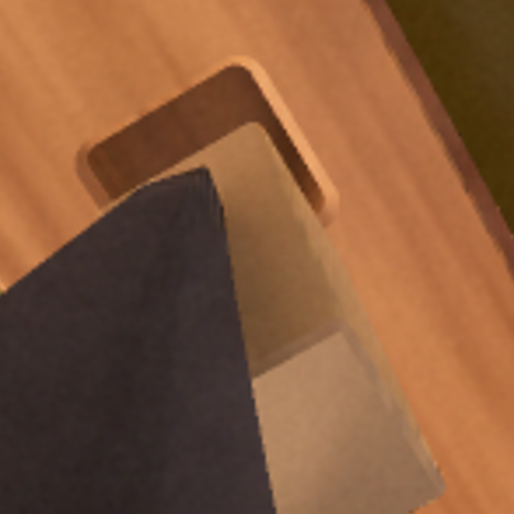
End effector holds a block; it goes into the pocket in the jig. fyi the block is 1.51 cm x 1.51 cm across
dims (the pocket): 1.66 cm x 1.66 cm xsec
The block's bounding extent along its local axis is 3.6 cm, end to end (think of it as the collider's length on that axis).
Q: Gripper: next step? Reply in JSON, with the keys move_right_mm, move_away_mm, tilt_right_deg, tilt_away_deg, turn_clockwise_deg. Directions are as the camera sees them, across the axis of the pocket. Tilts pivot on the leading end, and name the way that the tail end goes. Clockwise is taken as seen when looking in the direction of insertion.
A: {"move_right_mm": 0.3, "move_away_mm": -0.1, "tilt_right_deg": 0, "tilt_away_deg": 0, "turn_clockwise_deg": 0}

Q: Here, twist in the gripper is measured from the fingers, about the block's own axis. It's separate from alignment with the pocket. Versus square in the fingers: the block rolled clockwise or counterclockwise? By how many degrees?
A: counterclockwise, 11°

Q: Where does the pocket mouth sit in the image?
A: [209, 185]

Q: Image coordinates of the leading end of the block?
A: [221, 235]

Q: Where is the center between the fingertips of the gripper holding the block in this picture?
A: [227, 309]

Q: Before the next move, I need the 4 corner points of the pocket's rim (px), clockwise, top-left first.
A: [80, 158], [243, 61], [333, 210], [176, 301]

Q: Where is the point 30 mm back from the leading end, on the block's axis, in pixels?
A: [276, 420]

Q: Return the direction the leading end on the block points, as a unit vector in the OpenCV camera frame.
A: [-0.12, -0.38, 0.92]

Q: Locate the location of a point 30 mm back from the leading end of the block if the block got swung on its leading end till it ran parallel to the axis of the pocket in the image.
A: [276, 420]

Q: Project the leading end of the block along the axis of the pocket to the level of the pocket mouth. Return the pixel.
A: [206, 186]
